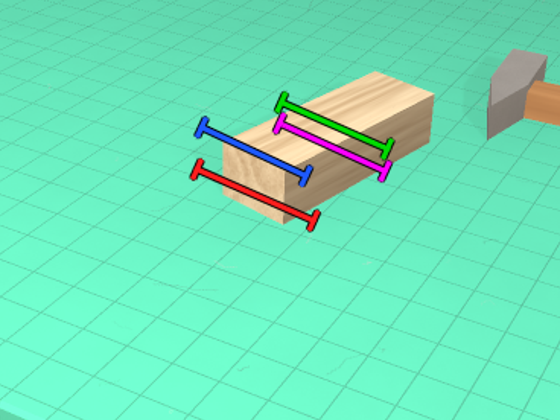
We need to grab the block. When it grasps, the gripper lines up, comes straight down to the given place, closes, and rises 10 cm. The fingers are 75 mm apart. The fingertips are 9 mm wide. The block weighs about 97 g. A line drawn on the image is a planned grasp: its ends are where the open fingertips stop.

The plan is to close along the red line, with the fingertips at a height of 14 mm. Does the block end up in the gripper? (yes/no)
no
